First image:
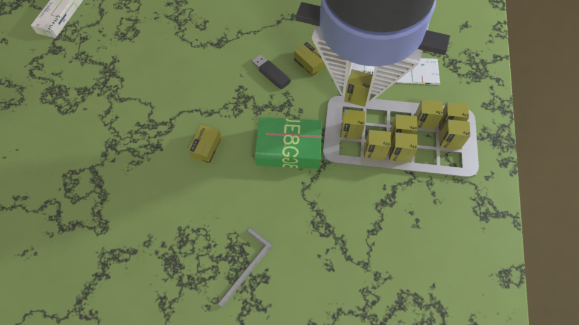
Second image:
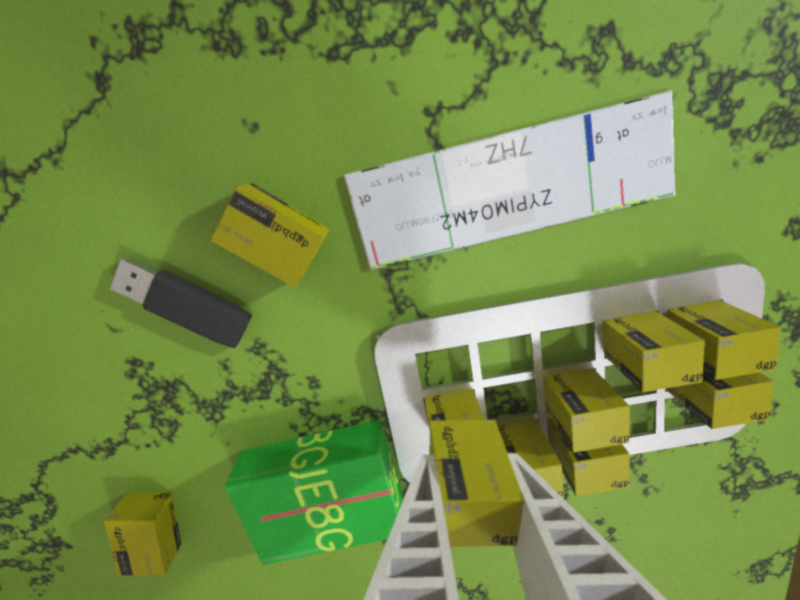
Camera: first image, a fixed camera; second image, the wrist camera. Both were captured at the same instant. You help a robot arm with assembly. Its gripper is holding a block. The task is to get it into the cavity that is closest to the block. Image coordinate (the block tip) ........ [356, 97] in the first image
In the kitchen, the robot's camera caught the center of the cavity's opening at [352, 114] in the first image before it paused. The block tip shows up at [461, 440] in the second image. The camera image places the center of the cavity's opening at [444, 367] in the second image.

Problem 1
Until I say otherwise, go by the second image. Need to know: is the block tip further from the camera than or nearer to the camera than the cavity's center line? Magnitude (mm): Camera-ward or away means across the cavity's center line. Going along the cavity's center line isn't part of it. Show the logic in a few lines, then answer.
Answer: The second image: tip at [461, 440], cavity at [444, 367]
The first image: tip at [356, 97], cavity at [352, 114]
Let g be the gap along the axis, d the offset away from the second image's camera, and s the offset to the right in the second image
s ≈ -0.8 mm
In the second image it looks 22.0 mm out along the axis: 0.49 g + 0.87 d = 22.0
In the first image it looks 15.1 mm out along the axis: 0.55 g - 0.82 d + 0.16 s = 15.1
Solving: g = 35.5 mm, d = 5.3 mm
Answer: Further, 5.3 mm

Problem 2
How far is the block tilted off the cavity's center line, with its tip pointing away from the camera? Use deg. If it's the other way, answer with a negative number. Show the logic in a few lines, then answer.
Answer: If it were straight, the block would be seen about 39° from end-on
It's seen about 41° from end-on
Its back end leans 41 - 39 = 2° further from the camera, so its tip points nearer to the camera
Answer: -2

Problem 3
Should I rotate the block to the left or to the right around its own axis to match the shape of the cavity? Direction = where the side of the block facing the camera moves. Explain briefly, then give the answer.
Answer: Across its tip, its midline runs from [429, 440] to [492, 440]
Matched to the cavity, that would run from [429, 445] to [492, 435]
So it's rolled about 11° to the right
Answer: Left

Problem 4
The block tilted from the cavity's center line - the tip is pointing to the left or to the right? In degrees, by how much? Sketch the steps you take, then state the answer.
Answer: Tip at [461, 440]
20 mm back along its center line: [473, 493]
If it were straight, that would be at [473, 490]
The difference has a component of 1.1 px to the left
At about 3.91 px/mm, that's 1.1 / 3.91 = 0.3 mm
Its back end leans asin(0.3 / 20) = 1° that way, so its tip points to the right
Answer: Right, 1°
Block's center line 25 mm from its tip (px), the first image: [359, 81]
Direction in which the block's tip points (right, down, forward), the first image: [0.03, 0.40, 0.92]
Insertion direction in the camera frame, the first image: [0.01, 0.44, 0.90]
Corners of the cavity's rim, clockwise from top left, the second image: [414, 353], [468, 344], [473, 381], [421, 390]
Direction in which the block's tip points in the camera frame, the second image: [-0.03, -0.37, 0.93]
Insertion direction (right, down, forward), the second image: [-0.03, -0.33, 0.94]
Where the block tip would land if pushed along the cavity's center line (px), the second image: [445, 380]
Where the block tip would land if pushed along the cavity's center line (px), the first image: [351, 118]
